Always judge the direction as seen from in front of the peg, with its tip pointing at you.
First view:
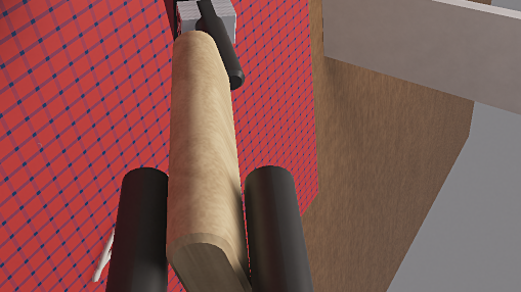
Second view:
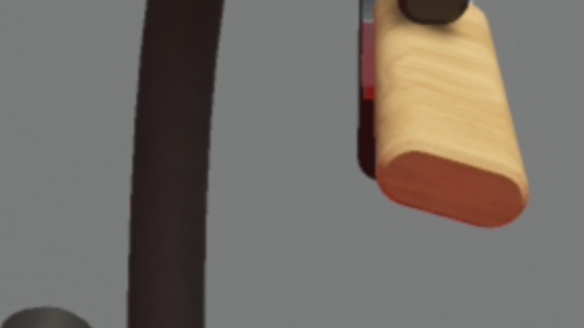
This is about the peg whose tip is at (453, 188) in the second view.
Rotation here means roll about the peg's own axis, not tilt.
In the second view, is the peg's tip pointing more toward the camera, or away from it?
Toward
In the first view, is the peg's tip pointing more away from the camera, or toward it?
Away
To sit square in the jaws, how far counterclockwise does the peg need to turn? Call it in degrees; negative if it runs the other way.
18
